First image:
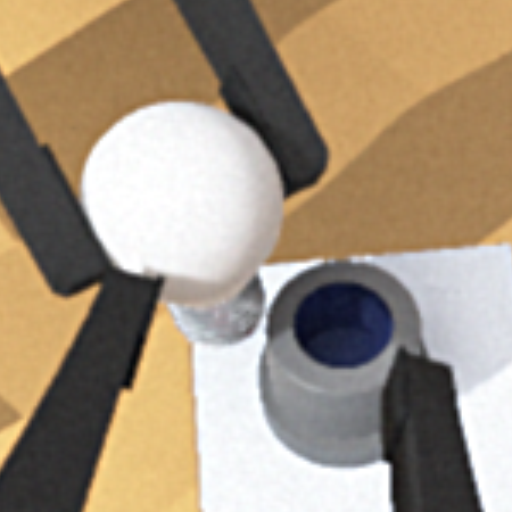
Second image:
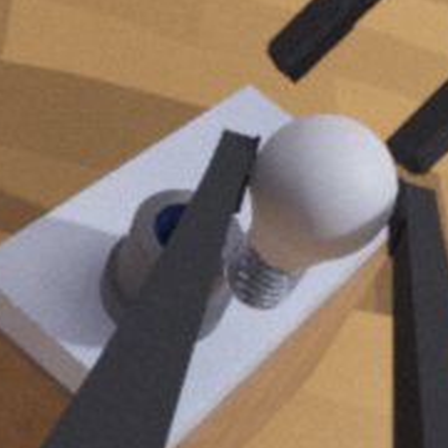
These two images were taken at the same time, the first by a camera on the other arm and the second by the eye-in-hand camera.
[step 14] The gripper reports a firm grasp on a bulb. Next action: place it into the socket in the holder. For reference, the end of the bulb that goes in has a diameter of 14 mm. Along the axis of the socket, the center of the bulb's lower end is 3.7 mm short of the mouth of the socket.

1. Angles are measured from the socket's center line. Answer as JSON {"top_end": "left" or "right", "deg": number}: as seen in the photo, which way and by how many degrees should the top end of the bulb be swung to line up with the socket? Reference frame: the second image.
{"top_end": "left", "deg": 6}
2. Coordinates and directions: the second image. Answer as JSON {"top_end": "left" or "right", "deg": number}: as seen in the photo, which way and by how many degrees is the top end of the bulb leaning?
{"top_end": "right", "deg": 6}
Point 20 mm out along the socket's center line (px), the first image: (341, 251)
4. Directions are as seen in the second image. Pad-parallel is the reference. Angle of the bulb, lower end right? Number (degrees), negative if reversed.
-12
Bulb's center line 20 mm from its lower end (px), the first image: (196, 241)
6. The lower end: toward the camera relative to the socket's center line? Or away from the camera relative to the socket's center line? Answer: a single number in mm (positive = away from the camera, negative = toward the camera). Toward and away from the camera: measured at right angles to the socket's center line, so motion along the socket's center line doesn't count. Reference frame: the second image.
-8.3
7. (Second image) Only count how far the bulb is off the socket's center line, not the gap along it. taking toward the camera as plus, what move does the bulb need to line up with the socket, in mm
-8.3 mm
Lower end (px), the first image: (220, 308)
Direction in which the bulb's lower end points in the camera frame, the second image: [-0.48, 0.63, 0.61]
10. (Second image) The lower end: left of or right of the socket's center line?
Right
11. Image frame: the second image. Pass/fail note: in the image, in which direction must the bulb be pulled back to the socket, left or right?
Left
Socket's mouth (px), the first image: (343, 324)
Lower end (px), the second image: (254, 282)
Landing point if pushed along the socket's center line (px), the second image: (249, 293)
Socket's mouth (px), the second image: (190, 231)
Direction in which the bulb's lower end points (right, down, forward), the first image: [0.07, 0.45, 0.89]
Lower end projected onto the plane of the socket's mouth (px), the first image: (222, 321)
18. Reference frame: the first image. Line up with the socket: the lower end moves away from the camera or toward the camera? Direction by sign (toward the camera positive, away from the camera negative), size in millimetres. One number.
2.4
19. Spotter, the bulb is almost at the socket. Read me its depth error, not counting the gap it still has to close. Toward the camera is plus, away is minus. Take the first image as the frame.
-2.4 mm
